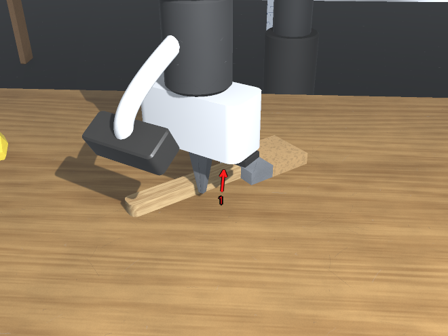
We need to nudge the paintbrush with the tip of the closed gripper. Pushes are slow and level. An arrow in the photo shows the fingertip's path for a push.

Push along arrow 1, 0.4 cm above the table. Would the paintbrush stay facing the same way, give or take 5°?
No

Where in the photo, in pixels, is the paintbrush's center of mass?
(234, 169)

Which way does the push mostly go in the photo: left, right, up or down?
up

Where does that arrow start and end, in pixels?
From (221, 190) to (223, 170)
